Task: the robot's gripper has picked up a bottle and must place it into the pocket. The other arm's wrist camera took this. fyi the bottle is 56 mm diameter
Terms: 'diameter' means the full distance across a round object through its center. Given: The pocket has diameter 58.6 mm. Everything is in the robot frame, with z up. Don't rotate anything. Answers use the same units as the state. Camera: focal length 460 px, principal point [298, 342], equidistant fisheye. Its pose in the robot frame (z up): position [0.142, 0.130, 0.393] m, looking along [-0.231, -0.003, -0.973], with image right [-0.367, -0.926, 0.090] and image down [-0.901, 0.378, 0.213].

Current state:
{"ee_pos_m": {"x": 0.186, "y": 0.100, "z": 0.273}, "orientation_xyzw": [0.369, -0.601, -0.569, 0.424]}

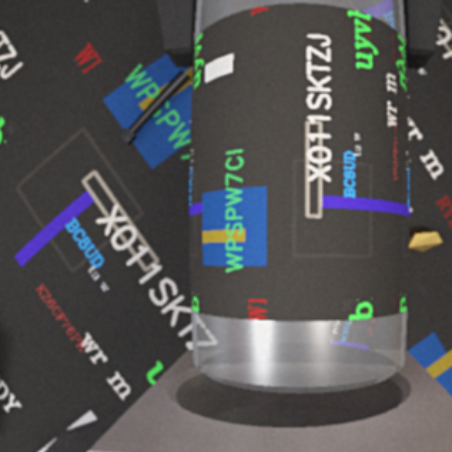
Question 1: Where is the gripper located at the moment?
{"x": 0.186, "y": 0.100, "z": 0.273}
